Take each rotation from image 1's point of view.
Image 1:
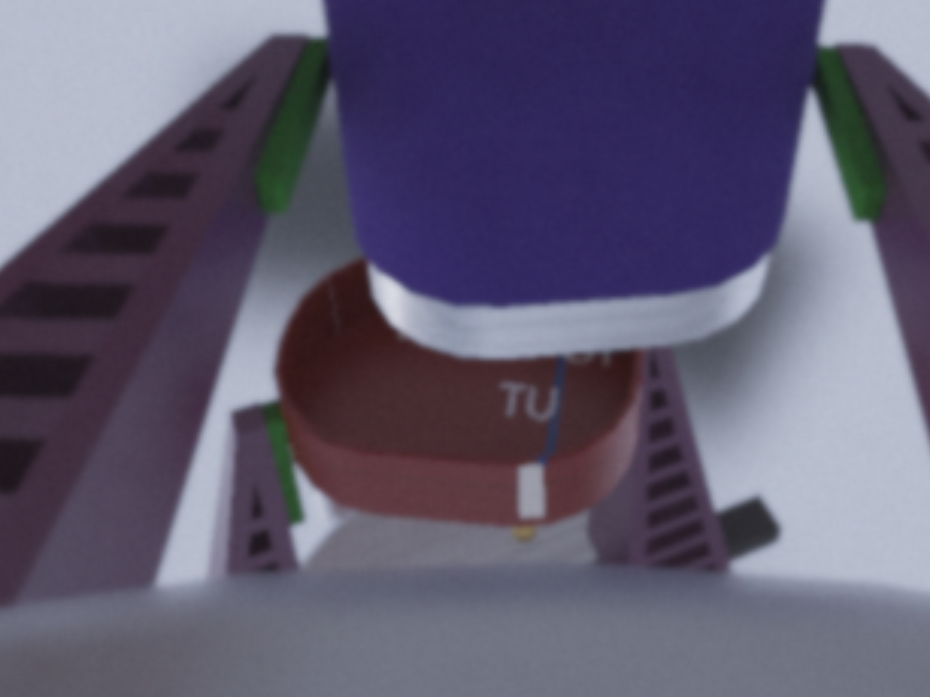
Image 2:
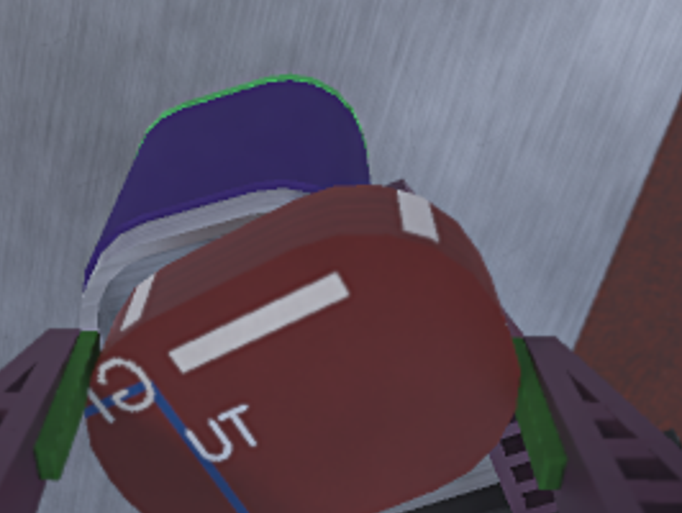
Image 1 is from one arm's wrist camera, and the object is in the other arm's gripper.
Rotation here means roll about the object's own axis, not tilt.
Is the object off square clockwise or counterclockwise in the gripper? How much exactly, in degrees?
29° clockwise
